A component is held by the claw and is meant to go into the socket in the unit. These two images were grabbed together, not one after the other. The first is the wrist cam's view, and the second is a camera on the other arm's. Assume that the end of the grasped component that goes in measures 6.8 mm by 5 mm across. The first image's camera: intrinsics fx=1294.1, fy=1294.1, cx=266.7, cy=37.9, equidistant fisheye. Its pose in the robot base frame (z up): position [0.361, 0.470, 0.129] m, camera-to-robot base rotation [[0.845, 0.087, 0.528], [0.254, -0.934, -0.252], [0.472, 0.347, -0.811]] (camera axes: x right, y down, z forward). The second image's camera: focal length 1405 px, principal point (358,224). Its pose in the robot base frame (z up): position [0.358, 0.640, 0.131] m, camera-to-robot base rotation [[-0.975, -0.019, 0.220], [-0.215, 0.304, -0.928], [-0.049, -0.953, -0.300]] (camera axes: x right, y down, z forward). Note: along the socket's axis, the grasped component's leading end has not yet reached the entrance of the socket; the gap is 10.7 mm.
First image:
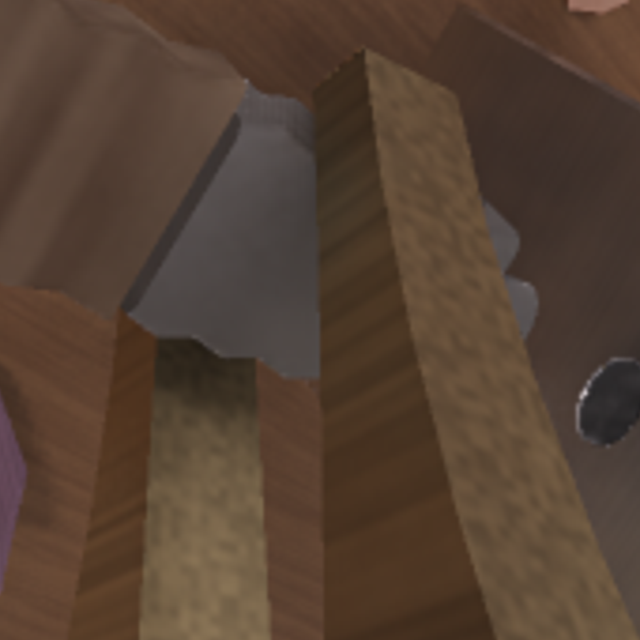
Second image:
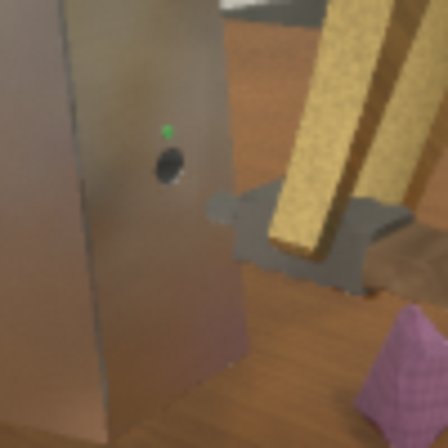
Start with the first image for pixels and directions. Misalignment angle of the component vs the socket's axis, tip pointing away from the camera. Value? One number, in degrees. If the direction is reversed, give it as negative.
-8
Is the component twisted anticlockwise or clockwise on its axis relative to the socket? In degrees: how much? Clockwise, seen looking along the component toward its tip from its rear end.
4° clockwise
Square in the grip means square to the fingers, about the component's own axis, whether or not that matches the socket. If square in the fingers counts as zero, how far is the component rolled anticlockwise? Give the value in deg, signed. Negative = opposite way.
+31
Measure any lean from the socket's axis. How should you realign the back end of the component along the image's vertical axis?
Tilt it down
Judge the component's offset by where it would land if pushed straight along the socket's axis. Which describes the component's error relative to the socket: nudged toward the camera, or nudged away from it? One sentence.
It's nudged away from the camera.
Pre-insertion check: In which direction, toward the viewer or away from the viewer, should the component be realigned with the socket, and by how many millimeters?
Toward the viewer, 4.2 mm
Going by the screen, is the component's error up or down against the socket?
The error is up on the screen.
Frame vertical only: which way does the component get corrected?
Toward the bottom
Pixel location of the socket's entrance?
(612,401)
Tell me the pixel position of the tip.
(510,322)
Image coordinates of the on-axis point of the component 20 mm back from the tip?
(311,246)
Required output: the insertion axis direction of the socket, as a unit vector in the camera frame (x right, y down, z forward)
[0.73, 0.36, 0.58]
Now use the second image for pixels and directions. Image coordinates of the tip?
(217,205)
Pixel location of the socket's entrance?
(170,166)
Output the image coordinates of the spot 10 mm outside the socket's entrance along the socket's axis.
(218,171)
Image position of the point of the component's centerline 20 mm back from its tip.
(322,234)
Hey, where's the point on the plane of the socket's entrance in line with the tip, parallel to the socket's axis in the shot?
(164,199)
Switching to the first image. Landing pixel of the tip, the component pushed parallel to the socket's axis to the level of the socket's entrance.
(587,347)
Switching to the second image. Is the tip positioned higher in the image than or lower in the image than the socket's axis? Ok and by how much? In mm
5.6 mm lower
